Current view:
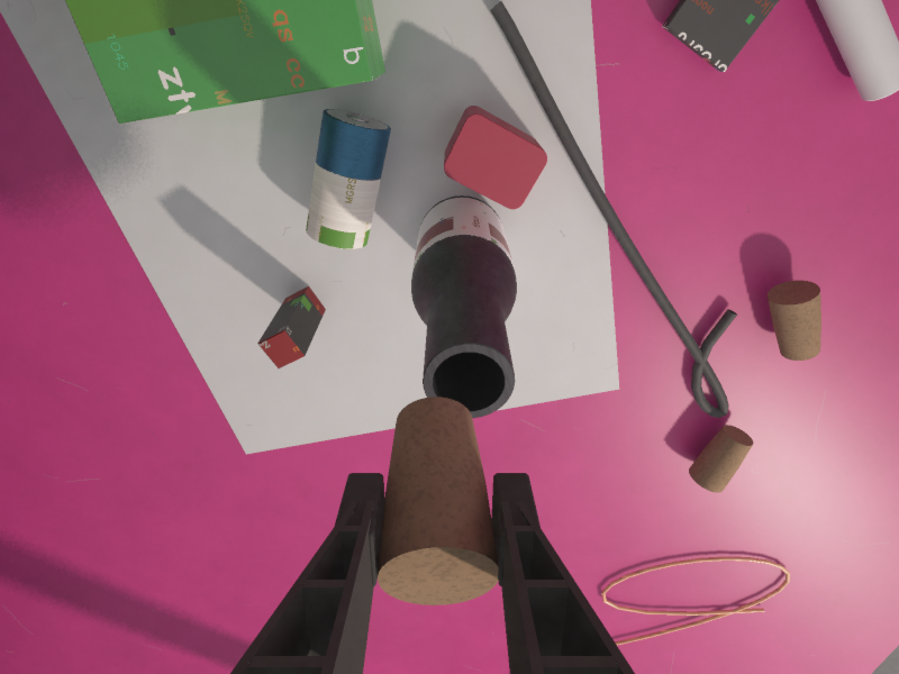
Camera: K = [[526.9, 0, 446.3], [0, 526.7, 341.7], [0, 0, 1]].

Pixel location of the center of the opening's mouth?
(468, 382)

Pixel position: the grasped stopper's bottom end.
(434, 423)

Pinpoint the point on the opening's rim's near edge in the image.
(469, 351)

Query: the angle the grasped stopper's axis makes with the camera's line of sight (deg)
49°

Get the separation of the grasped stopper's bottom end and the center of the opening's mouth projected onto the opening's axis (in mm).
34.2 mm

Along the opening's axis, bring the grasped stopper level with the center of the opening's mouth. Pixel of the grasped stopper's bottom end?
(437, 356)

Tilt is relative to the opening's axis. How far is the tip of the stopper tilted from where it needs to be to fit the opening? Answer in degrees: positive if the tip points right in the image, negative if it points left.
-3°

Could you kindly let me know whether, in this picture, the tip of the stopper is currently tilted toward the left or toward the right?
The tip is tilted toward the left.

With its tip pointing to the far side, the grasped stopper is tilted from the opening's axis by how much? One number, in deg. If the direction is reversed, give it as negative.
-10

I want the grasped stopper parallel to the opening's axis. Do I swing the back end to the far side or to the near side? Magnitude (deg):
Near side, 10°

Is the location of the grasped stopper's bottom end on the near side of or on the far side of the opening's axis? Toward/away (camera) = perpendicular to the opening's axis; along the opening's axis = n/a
Near side

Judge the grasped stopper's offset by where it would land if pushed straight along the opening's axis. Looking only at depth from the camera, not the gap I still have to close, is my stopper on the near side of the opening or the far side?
It's on the near side.
